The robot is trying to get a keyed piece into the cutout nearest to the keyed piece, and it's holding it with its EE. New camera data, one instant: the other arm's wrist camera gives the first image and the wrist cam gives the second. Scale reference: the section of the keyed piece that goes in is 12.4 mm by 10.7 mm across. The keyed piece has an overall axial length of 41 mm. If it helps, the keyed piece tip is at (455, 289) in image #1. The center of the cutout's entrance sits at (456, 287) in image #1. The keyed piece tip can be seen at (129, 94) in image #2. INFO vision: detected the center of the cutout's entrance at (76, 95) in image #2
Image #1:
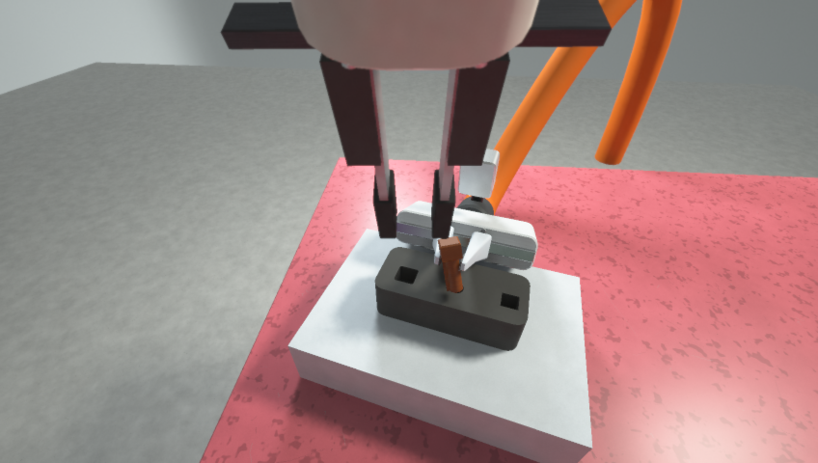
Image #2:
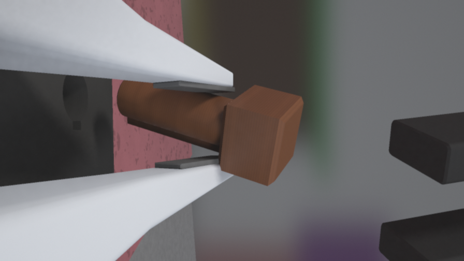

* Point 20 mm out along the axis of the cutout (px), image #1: (459, 270)
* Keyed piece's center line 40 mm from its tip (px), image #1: (448, 241)
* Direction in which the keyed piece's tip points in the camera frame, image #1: [0.18, 0.91, 0.37]
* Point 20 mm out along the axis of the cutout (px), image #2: (164, 93)
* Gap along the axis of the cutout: 9 mm
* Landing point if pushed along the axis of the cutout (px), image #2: (94, 95)
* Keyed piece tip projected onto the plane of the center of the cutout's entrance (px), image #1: (454, 296)
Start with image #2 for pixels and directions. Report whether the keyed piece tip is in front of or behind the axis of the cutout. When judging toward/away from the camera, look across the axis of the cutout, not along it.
Behind
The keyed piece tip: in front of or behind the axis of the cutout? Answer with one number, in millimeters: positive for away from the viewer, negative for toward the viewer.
9
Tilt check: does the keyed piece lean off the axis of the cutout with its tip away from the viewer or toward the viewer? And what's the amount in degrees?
Away, 15.0°
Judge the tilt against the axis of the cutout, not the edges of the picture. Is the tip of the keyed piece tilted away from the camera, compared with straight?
Yes
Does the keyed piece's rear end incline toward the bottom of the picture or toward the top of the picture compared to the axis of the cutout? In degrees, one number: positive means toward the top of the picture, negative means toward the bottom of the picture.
-15.1
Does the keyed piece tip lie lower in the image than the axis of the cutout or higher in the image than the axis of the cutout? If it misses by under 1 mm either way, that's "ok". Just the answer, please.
ok
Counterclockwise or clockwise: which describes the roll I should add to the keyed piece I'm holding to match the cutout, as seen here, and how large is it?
Clockwise, 22.0°.
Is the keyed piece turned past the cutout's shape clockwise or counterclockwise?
counterclockwise
